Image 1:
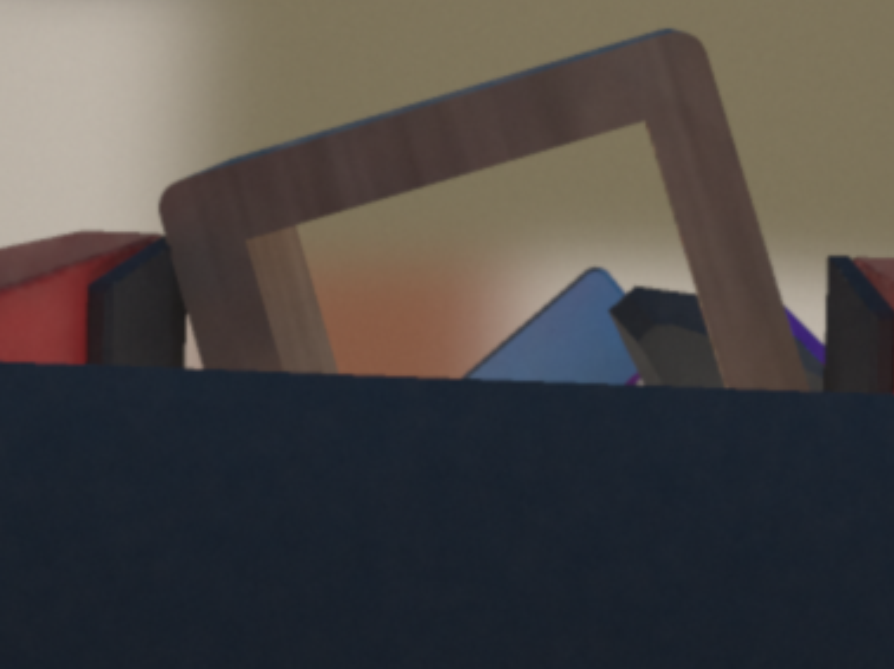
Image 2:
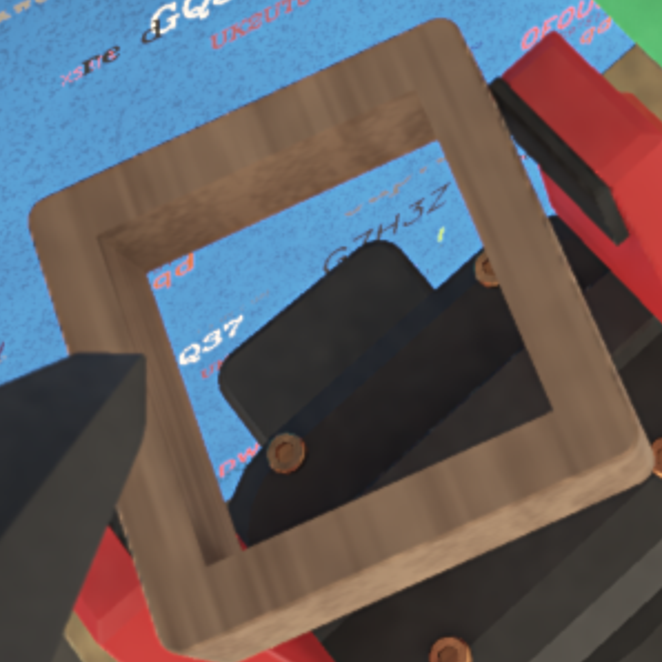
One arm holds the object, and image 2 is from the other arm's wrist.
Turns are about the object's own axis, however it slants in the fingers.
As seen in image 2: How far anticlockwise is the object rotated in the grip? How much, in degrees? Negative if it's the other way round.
-18
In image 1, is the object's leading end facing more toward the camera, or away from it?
Away
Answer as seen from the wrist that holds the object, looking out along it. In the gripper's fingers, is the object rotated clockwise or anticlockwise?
Anticlockwise
